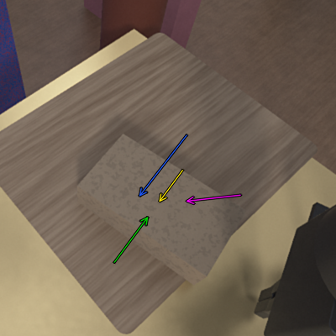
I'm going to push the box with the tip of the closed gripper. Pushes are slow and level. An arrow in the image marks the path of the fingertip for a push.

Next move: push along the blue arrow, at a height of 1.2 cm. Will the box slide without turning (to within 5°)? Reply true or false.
false
